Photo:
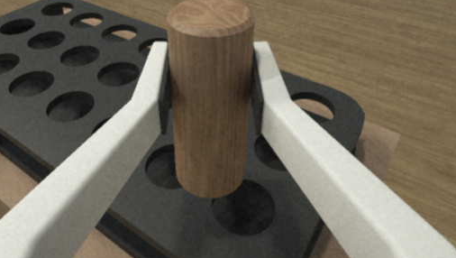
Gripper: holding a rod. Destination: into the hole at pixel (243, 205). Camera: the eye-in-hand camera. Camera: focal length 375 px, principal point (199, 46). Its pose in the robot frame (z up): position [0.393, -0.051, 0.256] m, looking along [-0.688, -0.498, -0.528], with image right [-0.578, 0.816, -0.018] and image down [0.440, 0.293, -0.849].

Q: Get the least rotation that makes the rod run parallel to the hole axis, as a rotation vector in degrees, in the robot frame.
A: [-1, 2, 0]
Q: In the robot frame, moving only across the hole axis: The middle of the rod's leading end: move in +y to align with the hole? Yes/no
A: yes
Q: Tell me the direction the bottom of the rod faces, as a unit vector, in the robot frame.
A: [0.04, 0.02, -1.00]
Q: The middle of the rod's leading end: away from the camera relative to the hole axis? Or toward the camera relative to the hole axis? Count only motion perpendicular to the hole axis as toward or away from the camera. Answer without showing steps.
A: toward
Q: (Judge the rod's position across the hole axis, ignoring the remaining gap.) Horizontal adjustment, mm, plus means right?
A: 11.1 mm
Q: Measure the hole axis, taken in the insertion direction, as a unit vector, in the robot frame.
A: [0.00, 0.00, -1.00]
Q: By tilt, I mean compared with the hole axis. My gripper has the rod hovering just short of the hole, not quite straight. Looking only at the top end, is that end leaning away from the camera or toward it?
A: Away from the camera.
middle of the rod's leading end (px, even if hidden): (210, 171)
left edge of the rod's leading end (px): (180, 170)
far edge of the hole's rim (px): (242, 179)
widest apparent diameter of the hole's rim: 65 px
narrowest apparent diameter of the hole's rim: 56 px
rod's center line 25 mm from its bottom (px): (210, 109)
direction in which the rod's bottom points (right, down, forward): [0.01, 0.87, 0.50]
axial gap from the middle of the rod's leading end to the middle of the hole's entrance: 18.0 mm
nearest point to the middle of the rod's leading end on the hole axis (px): (245, 169)
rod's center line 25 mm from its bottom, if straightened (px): (209, 111)
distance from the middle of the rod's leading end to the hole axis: 11.2 mm
